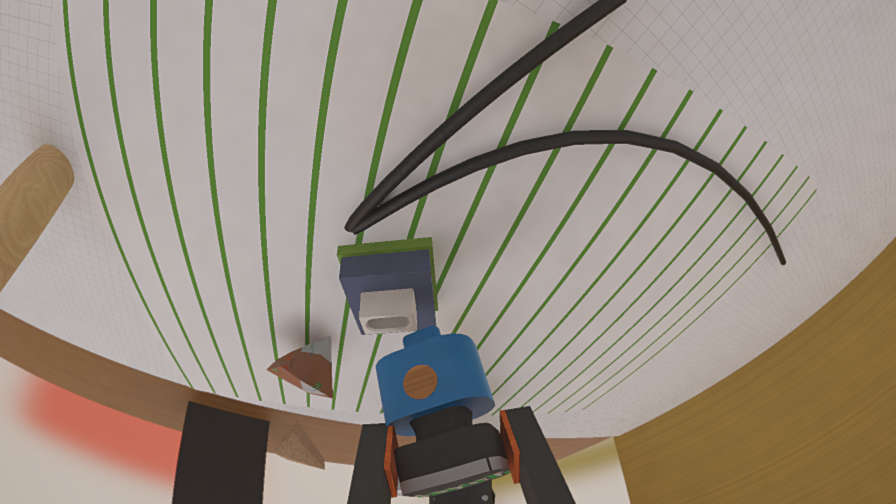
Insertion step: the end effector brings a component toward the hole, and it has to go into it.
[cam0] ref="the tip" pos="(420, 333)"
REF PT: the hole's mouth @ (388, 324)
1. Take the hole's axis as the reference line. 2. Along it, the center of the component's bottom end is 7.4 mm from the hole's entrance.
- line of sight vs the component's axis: 60.3°
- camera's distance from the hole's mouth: 18.8 cm
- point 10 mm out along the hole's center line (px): (388, 342)
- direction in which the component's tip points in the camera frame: [-0.24, -0.72, 0.65]
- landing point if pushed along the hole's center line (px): (419, 320)
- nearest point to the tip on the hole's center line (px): (388, 337)

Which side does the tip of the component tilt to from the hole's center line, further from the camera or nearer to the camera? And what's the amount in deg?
0.9° nearer

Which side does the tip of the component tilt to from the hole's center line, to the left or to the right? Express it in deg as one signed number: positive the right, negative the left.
-8.6

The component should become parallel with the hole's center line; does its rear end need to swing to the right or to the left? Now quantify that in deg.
8.6° left

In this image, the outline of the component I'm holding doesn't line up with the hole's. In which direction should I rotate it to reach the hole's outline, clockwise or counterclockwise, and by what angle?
Clockwise, 17.0°.

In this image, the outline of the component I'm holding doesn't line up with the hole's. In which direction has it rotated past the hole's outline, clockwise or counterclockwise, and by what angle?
Counterclockwise, 17.0°.

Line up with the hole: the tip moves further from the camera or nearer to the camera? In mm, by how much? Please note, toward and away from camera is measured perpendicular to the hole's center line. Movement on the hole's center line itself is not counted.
2.5 mm further

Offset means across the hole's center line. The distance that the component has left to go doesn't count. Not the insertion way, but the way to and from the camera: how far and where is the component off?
2.5 mm too close to the camera

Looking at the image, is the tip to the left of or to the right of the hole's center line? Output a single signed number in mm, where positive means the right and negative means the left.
15.0

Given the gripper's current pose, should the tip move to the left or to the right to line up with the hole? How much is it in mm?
15.0 mm left

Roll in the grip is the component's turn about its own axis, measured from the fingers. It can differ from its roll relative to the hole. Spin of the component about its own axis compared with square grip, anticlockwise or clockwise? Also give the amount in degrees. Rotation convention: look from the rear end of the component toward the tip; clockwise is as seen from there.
16.9° anticlockwise
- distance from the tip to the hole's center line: 15.2 mm
